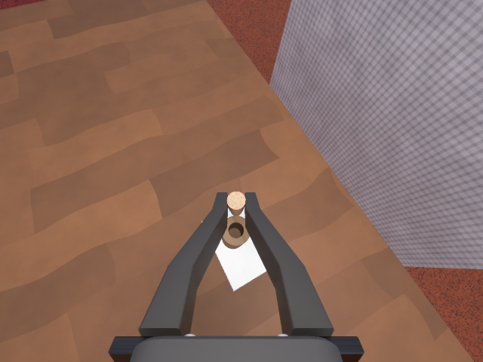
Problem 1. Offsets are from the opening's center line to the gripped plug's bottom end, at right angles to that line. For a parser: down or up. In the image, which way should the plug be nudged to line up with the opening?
down

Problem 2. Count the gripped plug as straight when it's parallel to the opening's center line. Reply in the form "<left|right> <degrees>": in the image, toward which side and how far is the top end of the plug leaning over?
left 3
